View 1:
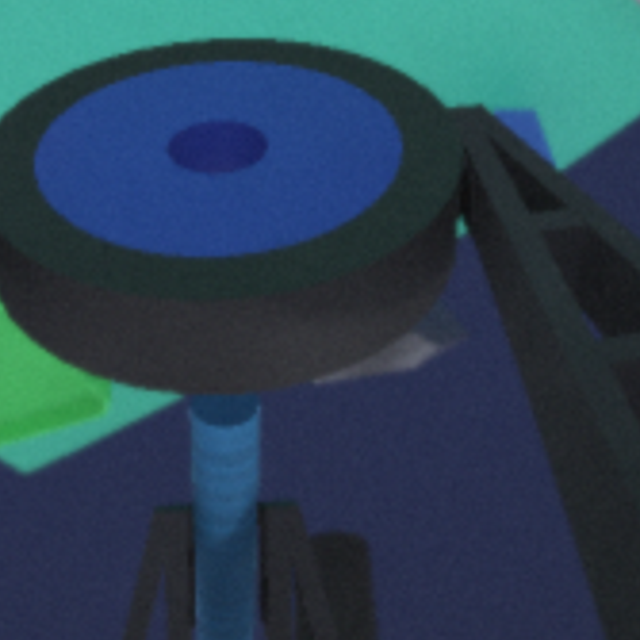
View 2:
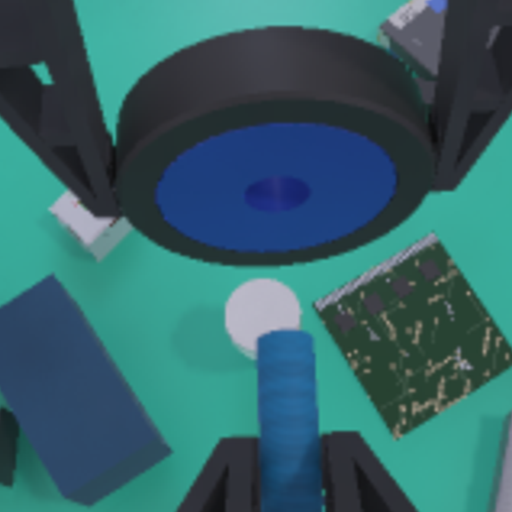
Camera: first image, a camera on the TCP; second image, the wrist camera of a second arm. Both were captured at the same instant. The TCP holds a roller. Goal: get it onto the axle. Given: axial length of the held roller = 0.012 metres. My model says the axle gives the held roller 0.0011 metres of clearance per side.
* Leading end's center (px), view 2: [277, 194]
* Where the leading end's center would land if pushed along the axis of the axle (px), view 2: [284, 342]
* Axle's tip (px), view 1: [225, 403]
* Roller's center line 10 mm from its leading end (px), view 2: [272, 141]
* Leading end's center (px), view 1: [223, 241]
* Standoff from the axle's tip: 24.7 mm
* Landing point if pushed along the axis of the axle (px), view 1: [224, 400]
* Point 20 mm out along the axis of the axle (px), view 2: [278, 219]
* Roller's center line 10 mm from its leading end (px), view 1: [218, 165]
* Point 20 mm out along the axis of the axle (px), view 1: [223, 276]
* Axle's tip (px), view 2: [284, 340]
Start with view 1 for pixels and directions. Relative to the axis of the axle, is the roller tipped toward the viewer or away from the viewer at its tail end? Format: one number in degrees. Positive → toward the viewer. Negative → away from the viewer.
0
